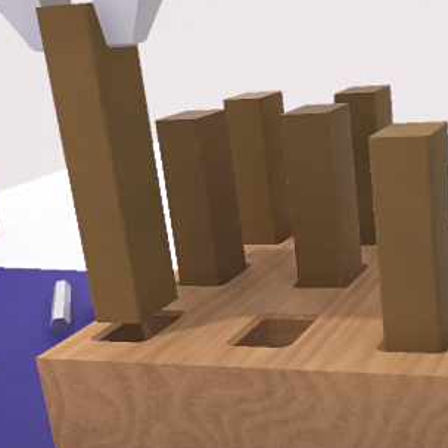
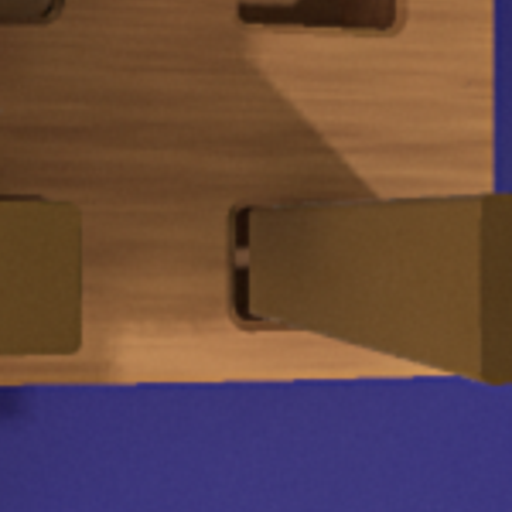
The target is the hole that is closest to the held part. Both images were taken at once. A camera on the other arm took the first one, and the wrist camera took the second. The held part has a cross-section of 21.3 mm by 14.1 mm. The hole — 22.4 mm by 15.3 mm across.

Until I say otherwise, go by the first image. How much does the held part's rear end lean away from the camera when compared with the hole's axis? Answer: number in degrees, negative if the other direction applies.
0
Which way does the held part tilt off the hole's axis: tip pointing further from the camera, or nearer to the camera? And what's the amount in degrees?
0°
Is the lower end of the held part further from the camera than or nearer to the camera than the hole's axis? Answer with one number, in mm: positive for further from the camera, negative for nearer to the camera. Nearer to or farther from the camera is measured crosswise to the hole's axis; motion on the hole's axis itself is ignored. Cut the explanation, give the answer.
0
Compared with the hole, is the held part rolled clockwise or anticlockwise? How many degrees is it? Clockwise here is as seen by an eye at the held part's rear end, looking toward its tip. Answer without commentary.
0°
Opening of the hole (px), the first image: [139, 325]
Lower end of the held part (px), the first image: [138, 309]
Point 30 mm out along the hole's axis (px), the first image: [120, 218]
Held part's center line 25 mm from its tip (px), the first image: [122, 220]
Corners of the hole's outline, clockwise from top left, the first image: [92, 339], [135, 310], [183, 312], [143, 340]
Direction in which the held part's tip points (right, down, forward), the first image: [0.08, 0.94, 0.34]
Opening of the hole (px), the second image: [318, 264]
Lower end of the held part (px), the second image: [327, 261]
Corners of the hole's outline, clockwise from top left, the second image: [236, 206], [398, 207], [397, 319], [236, 322]
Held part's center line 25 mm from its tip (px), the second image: [387, 266]
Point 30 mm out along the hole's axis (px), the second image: [388, 270]
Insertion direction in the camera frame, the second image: [-0.28, -0.01, 0.96]
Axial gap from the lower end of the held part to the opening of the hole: 5 mm
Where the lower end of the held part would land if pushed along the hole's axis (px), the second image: [318, 260]
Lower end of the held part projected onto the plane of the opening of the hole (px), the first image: [141, 325]
